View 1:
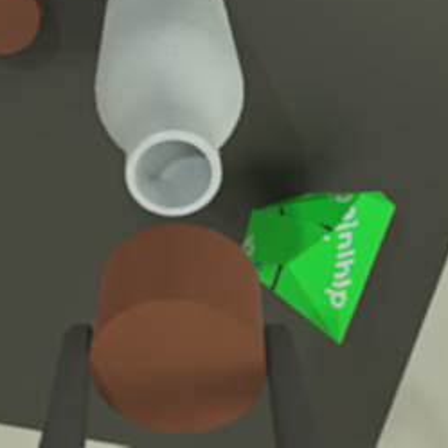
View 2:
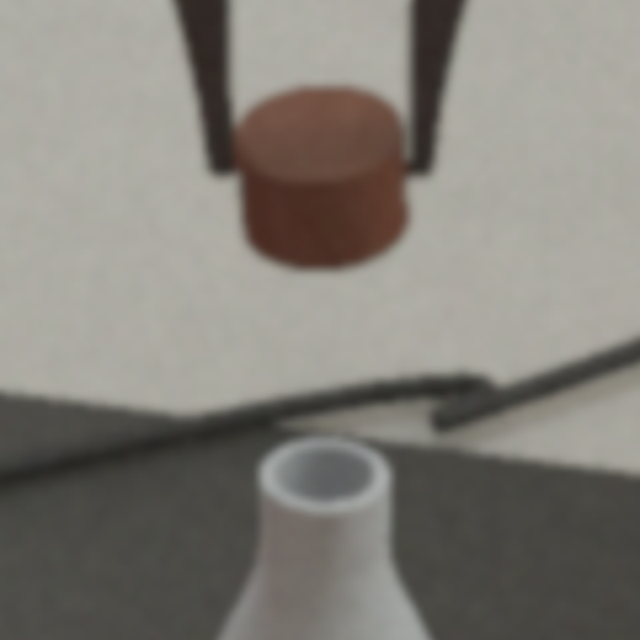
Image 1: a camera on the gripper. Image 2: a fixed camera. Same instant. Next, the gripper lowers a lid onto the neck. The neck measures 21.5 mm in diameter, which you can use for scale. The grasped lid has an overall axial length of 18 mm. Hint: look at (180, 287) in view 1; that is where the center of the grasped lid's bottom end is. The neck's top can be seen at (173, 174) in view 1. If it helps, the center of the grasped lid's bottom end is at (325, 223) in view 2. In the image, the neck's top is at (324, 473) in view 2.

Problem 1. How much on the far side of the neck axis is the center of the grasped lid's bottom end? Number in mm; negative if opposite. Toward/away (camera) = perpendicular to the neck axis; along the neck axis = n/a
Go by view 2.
4.0
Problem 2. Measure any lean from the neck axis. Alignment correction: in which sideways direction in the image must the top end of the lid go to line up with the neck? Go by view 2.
Right
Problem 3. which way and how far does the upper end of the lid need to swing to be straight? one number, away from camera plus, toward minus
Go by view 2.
+5°
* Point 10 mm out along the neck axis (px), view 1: (174, 197)
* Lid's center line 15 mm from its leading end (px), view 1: (177, 354)
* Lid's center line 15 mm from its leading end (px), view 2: (319, 147)
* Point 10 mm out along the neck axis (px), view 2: (324, 423)
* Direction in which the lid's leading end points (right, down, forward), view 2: [0.10, 0.78, 0.62]
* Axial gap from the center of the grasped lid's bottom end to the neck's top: 46.1 mm
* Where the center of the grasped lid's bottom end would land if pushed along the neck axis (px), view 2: (325, 460)
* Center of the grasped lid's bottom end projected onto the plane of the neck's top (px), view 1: (174, 158)
